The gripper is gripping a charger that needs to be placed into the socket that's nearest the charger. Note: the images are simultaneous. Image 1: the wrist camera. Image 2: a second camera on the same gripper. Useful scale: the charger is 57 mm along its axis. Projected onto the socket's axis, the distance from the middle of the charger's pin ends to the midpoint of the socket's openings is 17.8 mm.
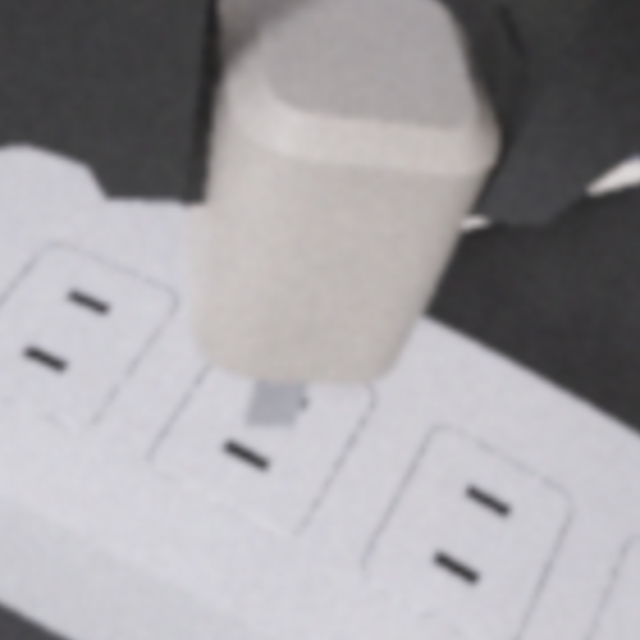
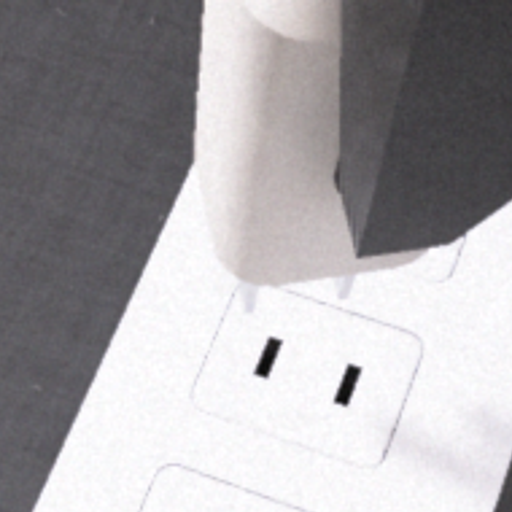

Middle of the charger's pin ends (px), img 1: (264, 382)
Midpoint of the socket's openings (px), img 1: (266, 424)
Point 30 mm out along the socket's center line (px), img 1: (295, 295)
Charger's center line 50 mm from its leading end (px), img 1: (347, 96)
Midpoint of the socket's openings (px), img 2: (307, 371)
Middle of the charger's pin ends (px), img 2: (291, 287)
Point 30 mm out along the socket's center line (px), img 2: (350, 240)
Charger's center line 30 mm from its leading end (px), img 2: (332, 123)
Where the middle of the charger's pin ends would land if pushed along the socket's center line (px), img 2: (272, 359)
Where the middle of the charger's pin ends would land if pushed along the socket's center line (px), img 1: (249, 452)
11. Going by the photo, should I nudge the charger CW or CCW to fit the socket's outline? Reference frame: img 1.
Nudge it 31° CW.
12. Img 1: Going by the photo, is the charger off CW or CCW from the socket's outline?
It's off 31° CCW.
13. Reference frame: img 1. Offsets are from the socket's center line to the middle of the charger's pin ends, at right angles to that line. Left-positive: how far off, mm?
1 mm
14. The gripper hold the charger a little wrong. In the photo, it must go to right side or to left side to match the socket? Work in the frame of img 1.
Right side
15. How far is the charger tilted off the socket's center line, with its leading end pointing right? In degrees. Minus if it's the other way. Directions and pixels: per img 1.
-2
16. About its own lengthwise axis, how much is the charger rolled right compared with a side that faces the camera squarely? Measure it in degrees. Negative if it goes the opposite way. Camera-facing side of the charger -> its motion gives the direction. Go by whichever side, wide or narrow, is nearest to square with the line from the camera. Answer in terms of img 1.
+18
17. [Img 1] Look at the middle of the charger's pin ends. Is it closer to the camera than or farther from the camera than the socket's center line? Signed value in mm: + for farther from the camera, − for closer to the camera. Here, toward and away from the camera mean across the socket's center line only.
-5
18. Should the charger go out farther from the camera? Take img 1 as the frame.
Yes
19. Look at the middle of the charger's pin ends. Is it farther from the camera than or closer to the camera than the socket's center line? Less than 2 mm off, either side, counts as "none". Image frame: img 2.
none
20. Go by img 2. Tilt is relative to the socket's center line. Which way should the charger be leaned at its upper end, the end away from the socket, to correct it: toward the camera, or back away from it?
Back away from it
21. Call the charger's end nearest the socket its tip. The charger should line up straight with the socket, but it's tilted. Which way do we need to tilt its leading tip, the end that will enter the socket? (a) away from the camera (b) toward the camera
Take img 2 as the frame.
b
